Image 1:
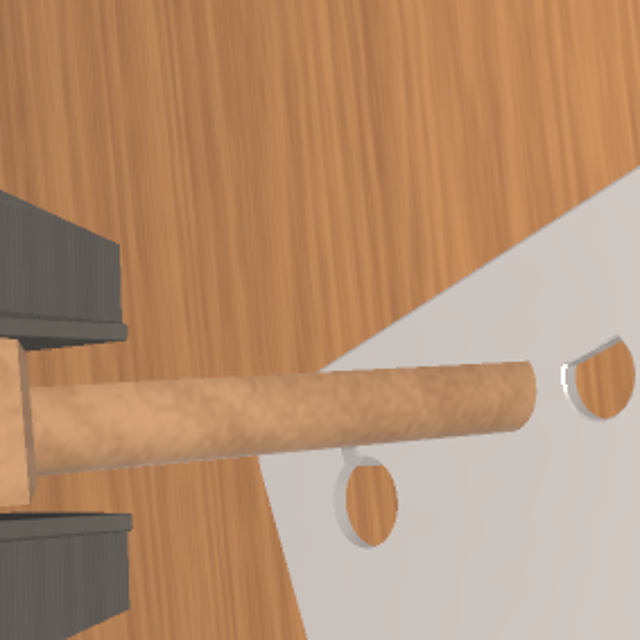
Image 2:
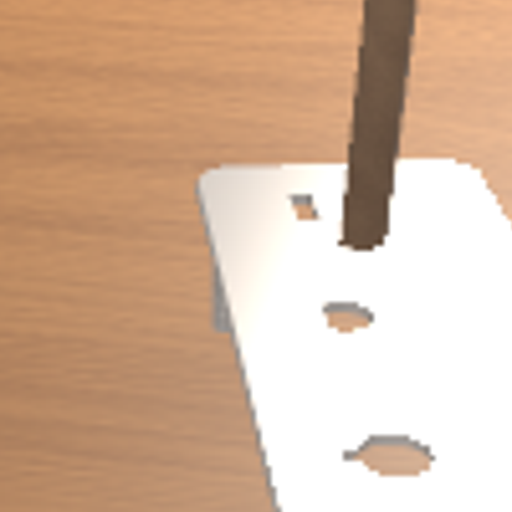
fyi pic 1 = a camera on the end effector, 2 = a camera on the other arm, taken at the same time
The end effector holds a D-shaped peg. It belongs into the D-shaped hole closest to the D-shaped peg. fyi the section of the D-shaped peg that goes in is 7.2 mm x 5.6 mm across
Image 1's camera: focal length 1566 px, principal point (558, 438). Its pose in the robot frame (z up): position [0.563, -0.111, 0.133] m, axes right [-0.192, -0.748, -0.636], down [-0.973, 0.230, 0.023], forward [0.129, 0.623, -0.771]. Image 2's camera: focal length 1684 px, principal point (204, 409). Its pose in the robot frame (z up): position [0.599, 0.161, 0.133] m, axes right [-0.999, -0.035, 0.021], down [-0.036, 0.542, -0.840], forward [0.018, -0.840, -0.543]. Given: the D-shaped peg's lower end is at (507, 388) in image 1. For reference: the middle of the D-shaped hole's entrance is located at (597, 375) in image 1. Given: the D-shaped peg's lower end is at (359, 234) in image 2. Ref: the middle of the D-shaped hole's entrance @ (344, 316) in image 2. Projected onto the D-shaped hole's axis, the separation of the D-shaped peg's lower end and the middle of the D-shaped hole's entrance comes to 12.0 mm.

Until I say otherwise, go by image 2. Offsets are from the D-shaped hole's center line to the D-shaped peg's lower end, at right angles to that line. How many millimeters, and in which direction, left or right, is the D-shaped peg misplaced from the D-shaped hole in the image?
1 mm, right

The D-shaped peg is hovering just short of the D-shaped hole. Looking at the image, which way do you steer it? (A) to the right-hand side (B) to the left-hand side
B

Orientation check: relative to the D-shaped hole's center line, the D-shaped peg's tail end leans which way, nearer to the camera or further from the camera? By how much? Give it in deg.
8 degrees nearer

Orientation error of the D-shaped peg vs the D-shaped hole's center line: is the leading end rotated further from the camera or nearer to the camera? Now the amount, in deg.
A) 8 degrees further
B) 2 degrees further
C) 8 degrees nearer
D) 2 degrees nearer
A

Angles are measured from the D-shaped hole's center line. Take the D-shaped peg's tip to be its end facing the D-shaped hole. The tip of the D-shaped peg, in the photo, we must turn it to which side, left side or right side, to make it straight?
right

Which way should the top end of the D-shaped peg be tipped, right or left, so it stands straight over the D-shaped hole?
It should be tipped left.

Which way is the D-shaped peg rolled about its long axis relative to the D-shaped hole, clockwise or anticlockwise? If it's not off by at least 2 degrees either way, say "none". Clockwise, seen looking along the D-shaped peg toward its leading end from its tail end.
clockwise
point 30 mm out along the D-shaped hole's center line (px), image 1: (342, 372)
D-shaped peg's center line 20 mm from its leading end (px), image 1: (299, 402)
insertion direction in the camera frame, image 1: [0.64, -0.02, 0.77]
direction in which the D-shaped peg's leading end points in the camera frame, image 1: [0.73, -0.07, 0.68]
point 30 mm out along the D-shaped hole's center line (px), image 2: (360, 98)
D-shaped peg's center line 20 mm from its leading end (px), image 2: (375, 94)
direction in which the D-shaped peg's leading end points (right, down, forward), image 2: [-0.03, 0.75, 0.66]
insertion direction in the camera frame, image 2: [-0.02, 0.84, 0.54]
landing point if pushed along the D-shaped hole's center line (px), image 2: (352, 317)
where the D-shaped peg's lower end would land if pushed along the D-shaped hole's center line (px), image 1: (597, 388)
